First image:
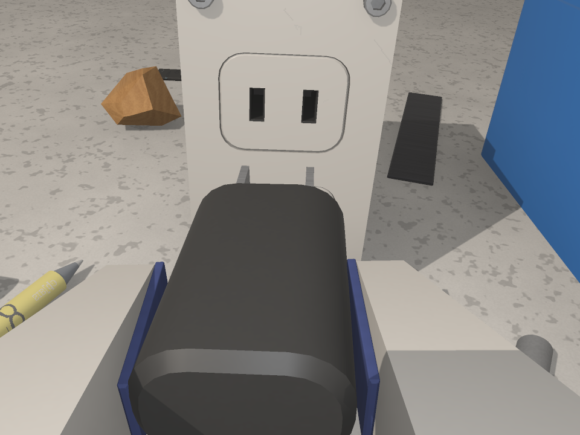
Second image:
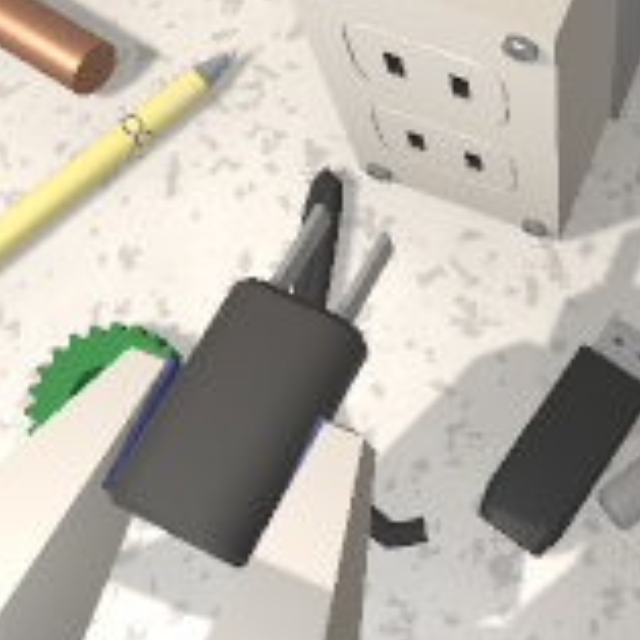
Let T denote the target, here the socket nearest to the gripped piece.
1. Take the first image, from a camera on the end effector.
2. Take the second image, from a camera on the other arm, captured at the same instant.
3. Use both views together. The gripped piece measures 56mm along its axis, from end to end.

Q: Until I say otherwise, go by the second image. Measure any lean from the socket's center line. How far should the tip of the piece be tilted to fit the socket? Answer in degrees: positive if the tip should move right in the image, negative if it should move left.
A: -5°
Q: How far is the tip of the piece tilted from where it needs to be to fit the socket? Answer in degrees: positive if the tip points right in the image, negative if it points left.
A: +5°
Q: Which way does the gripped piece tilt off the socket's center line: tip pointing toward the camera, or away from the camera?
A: away
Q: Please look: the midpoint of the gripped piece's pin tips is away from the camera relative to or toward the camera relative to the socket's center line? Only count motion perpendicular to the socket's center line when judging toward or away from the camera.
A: away
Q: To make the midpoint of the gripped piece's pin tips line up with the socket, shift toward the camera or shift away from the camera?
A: toward
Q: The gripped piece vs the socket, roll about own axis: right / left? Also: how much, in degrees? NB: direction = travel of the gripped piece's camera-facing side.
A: 3° left
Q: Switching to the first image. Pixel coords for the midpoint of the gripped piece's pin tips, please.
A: (278, 179)
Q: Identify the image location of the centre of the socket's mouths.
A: (283, 106)
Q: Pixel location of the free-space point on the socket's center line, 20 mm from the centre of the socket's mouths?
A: (284, 142)
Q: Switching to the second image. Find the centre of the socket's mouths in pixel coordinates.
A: (427, 76)
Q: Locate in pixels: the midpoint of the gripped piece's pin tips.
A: (356, 224)
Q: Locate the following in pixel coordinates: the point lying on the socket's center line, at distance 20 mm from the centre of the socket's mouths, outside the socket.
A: (381, 174)
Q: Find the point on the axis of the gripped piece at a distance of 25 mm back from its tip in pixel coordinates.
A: (281, 353)
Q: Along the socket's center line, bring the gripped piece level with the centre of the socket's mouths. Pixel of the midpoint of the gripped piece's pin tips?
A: (423, 83)
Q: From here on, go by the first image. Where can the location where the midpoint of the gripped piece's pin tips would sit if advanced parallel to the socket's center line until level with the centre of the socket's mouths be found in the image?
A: (278, 120)
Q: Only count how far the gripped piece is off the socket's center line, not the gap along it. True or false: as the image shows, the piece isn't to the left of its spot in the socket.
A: False
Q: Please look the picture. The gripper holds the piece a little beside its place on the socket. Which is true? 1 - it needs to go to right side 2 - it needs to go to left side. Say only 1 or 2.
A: 1
